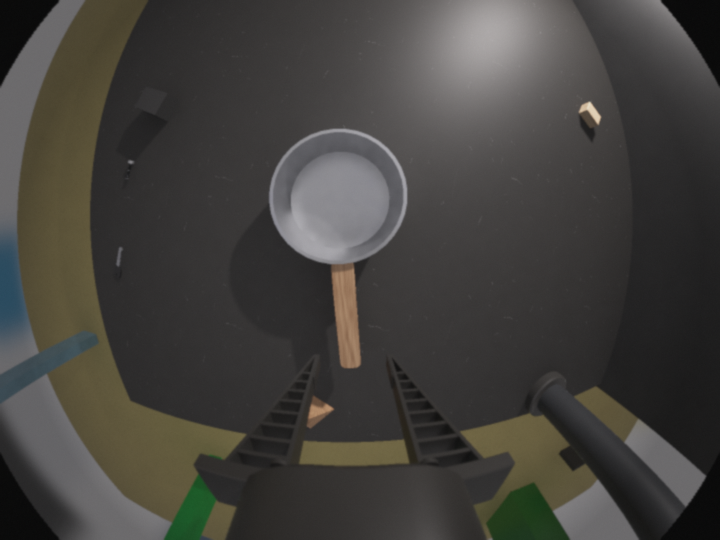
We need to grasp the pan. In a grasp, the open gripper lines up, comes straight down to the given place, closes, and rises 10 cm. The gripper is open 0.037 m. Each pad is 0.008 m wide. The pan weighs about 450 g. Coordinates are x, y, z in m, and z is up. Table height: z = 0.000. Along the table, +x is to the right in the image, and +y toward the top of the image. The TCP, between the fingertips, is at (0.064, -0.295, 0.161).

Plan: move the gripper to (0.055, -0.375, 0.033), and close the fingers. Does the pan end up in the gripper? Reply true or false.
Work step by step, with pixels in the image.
Open fingertips: (330, 364) and (362, 365)
Their height above the table: 0.033 m
Way in: clear.
The fingers overlap it by 0.009 m from their tips.
They meet a corner or a slope.
That's too steep for friction to hold.
Answer: false
